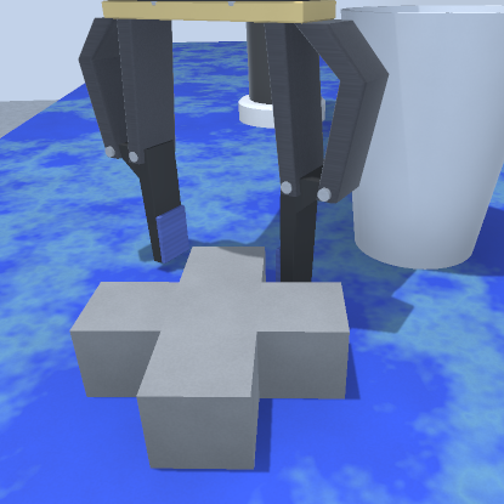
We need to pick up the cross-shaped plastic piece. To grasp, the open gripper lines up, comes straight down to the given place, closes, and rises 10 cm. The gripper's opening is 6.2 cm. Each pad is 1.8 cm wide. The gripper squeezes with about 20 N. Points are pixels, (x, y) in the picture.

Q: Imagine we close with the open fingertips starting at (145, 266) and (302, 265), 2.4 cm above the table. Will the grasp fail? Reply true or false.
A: false
